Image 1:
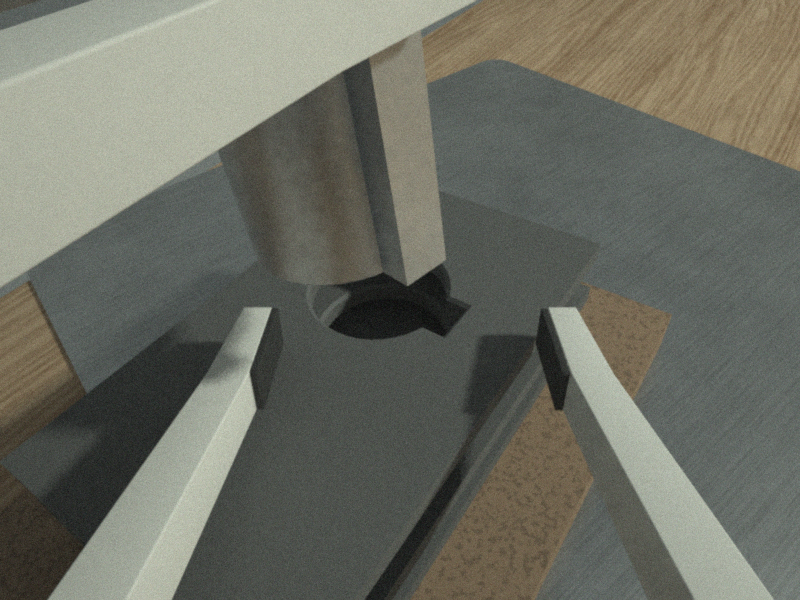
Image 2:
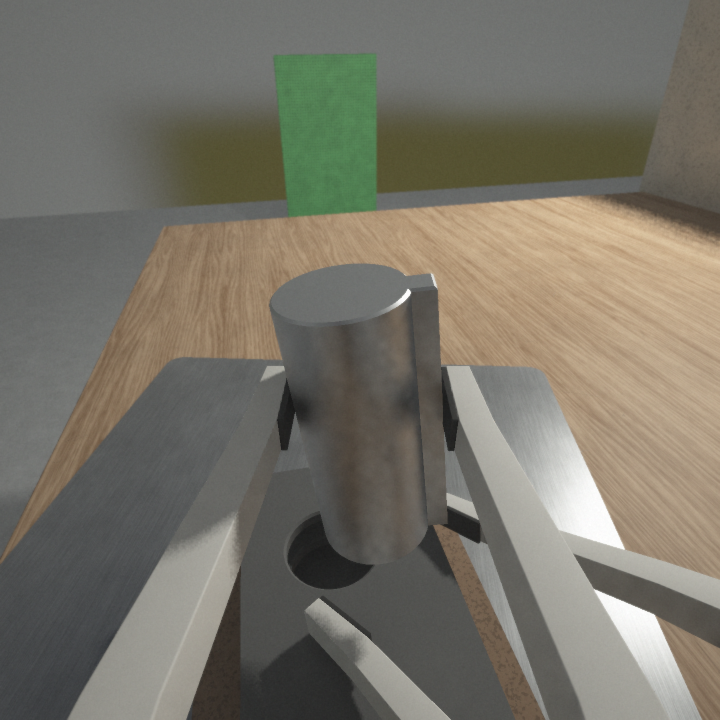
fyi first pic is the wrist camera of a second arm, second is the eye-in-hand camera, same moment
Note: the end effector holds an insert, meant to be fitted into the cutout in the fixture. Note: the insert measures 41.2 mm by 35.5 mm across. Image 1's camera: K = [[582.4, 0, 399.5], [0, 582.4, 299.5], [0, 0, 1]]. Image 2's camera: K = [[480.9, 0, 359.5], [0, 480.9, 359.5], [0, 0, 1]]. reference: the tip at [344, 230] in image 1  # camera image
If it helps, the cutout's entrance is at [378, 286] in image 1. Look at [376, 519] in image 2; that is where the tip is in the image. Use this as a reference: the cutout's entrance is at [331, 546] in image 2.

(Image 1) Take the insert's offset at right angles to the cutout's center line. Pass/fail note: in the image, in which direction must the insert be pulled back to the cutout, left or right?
Right
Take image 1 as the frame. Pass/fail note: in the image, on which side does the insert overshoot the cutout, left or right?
Left
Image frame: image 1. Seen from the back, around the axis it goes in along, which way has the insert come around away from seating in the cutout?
Clockwise
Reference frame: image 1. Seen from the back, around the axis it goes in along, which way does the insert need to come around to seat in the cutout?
Counterclockwise
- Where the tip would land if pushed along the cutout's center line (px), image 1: [364, 362]
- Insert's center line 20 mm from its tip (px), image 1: [322, 135]
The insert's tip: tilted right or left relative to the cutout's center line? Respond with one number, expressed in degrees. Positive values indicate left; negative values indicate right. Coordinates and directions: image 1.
-5
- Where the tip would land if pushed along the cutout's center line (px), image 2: [376, 591]
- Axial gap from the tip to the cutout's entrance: 40 mm
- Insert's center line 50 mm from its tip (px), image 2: [357, 401]
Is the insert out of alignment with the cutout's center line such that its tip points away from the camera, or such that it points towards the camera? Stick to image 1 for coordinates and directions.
Towards
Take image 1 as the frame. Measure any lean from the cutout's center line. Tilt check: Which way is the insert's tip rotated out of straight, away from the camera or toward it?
The tip is rotated 4° toward the camera.
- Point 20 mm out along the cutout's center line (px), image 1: [372, 228]
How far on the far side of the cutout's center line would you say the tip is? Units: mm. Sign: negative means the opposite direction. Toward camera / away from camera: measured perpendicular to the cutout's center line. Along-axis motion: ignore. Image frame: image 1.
-27
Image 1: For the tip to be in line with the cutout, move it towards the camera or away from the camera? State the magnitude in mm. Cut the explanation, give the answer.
Away, 27 mm
